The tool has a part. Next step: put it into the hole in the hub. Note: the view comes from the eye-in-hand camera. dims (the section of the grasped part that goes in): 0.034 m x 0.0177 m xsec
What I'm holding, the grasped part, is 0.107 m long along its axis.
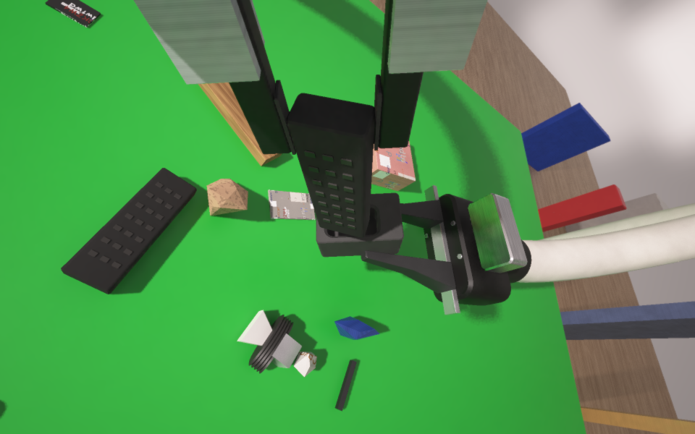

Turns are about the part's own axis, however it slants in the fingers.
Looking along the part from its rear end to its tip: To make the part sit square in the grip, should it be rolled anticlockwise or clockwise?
anticlockwise
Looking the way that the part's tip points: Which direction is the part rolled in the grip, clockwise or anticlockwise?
clockwise
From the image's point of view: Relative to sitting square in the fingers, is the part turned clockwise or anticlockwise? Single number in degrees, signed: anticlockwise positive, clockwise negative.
-18
